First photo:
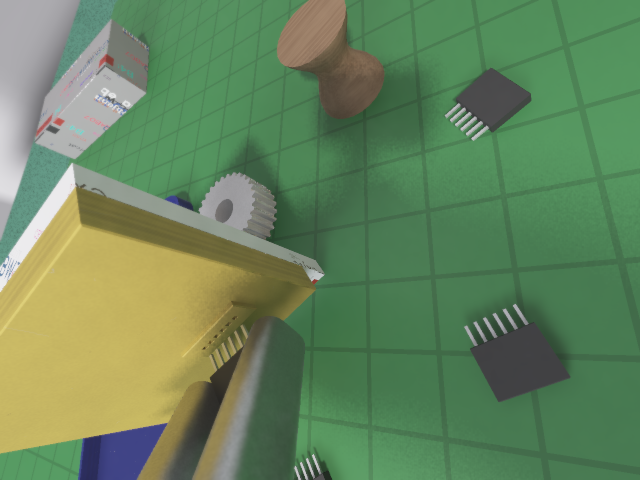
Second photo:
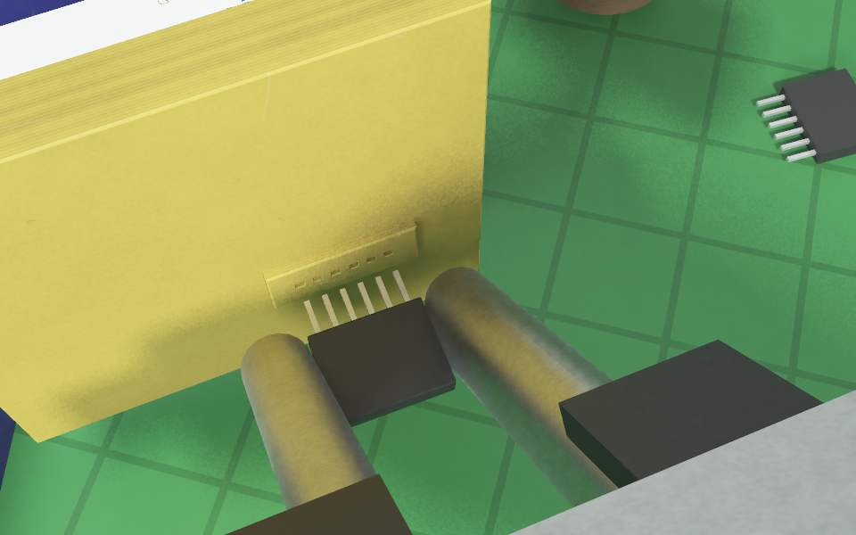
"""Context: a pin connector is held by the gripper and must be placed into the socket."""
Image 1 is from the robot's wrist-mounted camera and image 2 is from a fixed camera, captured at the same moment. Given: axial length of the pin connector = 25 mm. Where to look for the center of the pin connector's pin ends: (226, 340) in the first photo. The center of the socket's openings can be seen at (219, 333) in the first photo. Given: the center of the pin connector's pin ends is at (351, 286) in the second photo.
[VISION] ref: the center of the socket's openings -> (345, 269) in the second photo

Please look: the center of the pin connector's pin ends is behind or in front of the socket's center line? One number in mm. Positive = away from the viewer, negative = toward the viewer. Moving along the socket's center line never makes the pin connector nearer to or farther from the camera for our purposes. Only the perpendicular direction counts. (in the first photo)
1.4
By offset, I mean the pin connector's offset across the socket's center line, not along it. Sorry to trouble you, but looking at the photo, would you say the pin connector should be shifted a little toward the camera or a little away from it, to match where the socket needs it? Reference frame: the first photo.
toward
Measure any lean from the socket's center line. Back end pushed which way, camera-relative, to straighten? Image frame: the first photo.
Toward the camera.
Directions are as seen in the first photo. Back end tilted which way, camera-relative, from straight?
Away from the camera.
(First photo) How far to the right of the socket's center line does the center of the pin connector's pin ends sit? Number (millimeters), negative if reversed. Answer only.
1.2
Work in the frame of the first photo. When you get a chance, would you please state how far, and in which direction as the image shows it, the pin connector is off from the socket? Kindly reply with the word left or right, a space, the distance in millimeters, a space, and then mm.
right 1.2 mm
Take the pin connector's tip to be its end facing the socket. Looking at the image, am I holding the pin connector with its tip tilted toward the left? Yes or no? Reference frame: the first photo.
Yes
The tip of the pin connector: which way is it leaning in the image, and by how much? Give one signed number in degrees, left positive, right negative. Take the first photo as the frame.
2°
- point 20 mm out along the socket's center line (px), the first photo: (239, 383)
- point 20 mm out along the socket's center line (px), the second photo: (383, 361)
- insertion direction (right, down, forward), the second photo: [-0.37, -0.82, 0.44]
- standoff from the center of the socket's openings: 2.9 mm
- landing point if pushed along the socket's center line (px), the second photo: (345, 273)
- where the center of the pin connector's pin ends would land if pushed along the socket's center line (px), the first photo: (223, 333)
